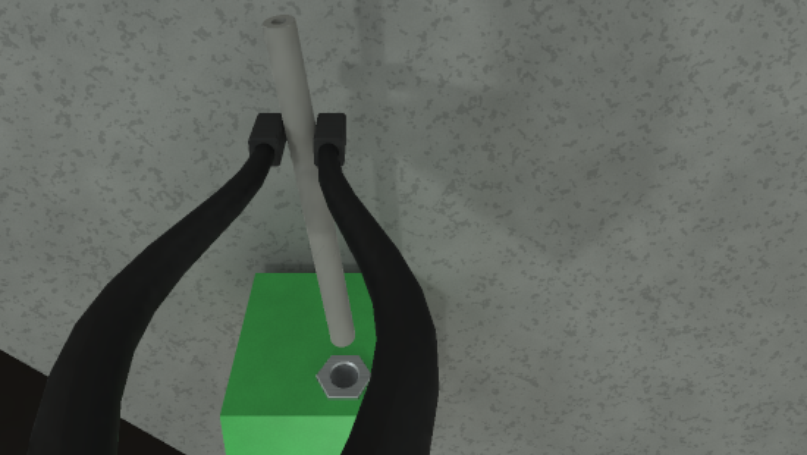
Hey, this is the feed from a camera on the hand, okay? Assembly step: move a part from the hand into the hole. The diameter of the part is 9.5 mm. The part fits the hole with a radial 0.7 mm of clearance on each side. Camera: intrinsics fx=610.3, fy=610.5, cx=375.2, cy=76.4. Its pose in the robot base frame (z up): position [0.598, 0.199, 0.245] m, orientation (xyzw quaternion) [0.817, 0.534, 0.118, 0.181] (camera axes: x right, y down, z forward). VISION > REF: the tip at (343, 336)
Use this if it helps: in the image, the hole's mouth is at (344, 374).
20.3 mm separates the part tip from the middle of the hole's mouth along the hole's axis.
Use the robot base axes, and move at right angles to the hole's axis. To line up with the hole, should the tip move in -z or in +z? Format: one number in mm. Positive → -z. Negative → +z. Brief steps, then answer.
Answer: Move right ≈ 0.0 mm, along [0.40, 0.91, -0.07]
Move away from the camera ≈ -0.4 mm, along [-0.03, -0.07, -1.00]
z: 0.0 × -0.07 + -0.4 × -1.0 = 0.4 mm
Answer: -0.4
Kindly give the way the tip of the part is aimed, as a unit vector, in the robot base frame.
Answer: [0.95, -0.30, -0.07]
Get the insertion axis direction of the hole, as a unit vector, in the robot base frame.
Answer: [0.92, -0.40, 0.00]
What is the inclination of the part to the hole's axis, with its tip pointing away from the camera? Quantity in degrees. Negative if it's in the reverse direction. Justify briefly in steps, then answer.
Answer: If it were straight, the part would be seen about 42° from end-on
It's seen about 39° from end-on
Its back end leans 42 - 39 = 3° towards the camera, so its tip points away from the camera
Answer: +3
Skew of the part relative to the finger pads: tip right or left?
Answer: right
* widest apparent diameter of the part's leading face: 25 px
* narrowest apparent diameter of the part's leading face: 21 px
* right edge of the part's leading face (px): (355, 334)
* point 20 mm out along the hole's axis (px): (343, 337)
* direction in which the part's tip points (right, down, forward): [0.11, 0.87, 0.48]
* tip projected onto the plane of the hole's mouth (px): (344, 373)
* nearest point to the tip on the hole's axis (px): (343, 337)
